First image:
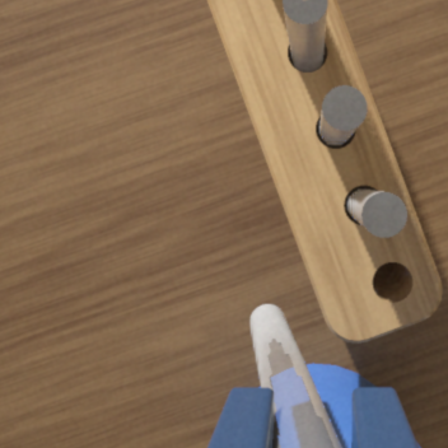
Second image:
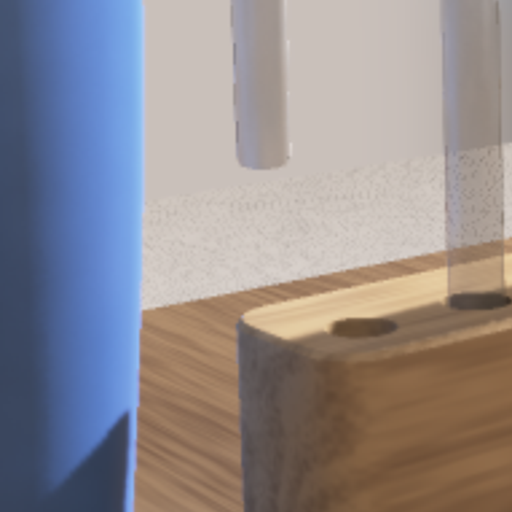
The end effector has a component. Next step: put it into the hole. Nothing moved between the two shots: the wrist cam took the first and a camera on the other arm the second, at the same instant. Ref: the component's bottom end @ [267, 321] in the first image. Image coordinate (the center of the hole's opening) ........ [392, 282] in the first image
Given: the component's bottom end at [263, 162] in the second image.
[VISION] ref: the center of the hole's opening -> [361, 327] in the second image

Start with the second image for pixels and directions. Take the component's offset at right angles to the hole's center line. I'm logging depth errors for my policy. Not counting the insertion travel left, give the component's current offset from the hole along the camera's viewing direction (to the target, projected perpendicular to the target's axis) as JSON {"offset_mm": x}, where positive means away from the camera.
{"offset_mm": 28}

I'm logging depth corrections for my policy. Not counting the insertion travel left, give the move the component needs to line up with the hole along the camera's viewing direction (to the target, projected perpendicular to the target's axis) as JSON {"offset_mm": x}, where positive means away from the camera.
{"offset_mm": -28}

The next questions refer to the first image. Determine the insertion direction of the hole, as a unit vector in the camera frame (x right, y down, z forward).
[0.00, 0.02, 1.00]

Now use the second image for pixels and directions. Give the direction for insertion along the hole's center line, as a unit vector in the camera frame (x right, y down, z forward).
[0.03, 0.99, 0.12]

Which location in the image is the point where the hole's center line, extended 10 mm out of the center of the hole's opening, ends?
[359, 256]

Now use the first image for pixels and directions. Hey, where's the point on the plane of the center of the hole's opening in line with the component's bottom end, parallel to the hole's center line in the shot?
[272, 306]

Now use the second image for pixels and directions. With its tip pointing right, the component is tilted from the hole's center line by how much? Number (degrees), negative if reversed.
-1

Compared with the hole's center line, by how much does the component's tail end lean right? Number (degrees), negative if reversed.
1

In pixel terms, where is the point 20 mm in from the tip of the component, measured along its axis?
[259, 35]

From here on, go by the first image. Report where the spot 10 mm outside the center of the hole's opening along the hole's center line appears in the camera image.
[397, 288]

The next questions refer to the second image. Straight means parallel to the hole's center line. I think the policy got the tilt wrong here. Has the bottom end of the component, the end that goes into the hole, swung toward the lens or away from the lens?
away

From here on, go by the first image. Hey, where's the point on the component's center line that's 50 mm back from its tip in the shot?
[288, 390]

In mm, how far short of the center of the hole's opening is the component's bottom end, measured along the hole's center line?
19 mm

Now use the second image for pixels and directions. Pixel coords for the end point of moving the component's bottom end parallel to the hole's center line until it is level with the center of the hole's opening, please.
[268, 280]

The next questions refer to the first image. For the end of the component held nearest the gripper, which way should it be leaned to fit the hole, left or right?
left

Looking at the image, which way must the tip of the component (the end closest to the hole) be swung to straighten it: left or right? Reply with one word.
right

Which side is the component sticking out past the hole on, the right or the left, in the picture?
left
